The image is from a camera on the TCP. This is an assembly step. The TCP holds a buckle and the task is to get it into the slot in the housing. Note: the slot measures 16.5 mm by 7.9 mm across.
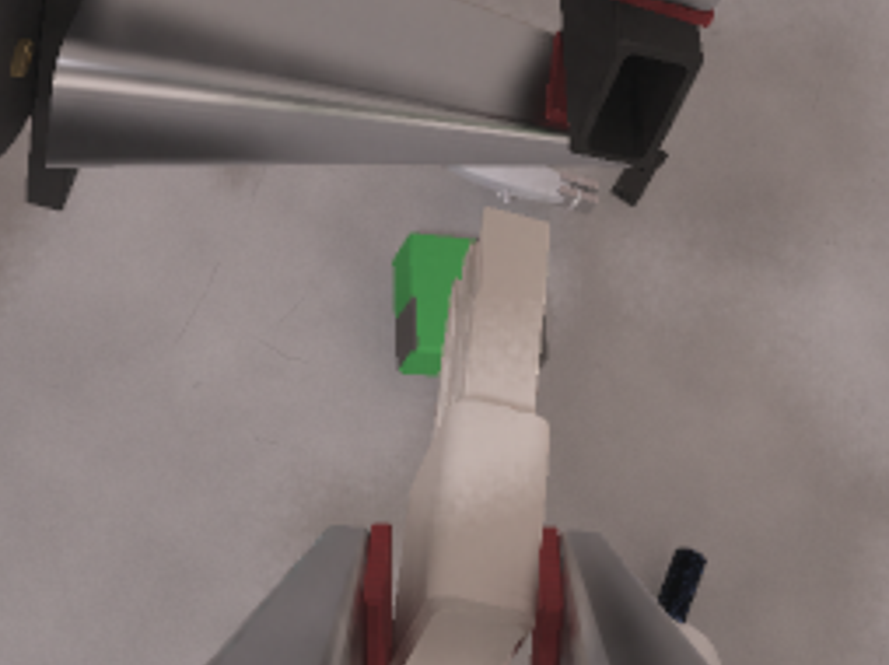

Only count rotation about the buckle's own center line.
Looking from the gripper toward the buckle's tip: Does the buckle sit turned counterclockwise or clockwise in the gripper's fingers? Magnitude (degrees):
clockwise, 15 degrees
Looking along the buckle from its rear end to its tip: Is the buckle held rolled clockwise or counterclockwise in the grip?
clockwise
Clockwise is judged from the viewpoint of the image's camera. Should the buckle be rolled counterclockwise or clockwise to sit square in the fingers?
counterclockwise
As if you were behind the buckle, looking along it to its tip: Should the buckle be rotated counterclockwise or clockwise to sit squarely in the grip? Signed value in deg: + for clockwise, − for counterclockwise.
-15
